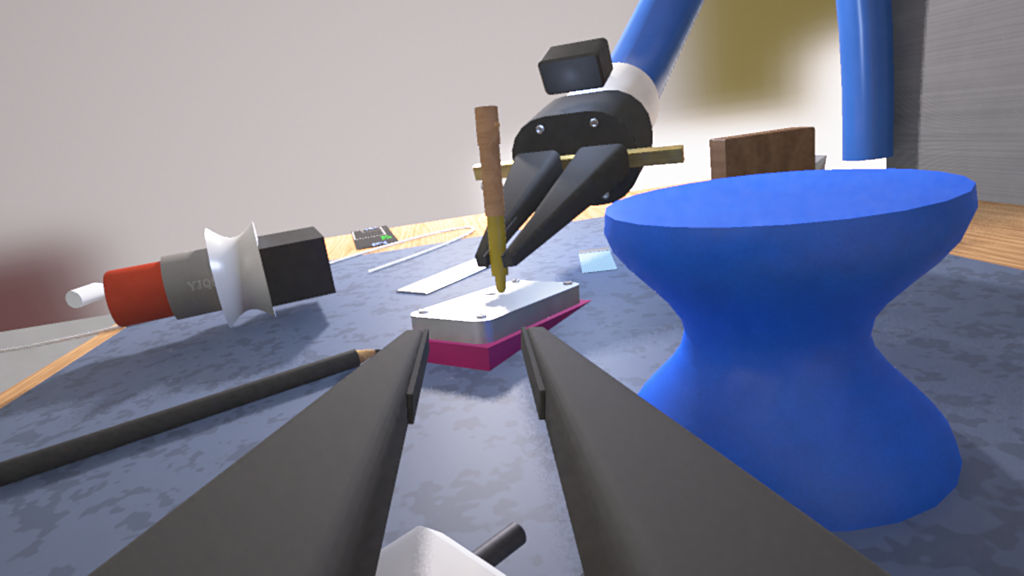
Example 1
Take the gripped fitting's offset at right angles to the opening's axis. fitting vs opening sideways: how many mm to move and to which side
5 mm, left
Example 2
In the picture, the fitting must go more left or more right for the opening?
More left
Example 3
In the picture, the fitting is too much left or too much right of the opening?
Too much right
